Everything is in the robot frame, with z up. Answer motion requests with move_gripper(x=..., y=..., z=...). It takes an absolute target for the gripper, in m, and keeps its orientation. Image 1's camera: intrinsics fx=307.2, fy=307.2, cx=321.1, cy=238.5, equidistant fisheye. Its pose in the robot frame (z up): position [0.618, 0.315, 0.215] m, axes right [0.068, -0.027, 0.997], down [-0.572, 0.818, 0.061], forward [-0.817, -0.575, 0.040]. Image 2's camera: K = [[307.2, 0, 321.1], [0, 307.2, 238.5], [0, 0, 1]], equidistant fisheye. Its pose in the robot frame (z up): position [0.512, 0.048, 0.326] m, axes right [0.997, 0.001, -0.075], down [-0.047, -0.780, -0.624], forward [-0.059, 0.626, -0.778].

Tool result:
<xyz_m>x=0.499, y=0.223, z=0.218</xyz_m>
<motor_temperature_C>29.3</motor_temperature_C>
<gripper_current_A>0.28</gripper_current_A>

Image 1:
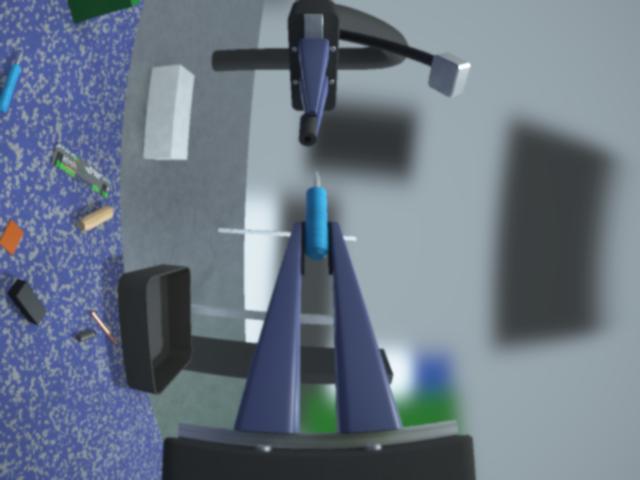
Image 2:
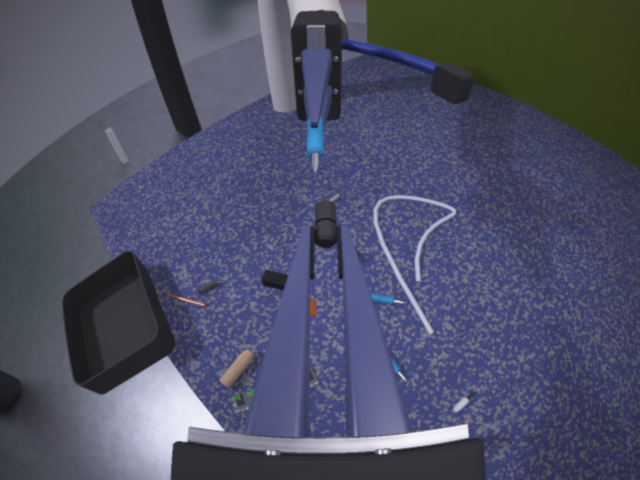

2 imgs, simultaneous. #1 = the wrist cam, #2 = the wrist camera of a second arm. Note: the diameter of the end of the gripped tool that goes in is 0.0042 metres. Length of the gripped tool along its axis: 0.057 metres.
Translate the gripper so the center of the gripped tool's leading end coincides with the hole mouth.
move_gripper(x=0.504, y=0.201, z=0.212)
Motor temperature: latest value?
29.3 C
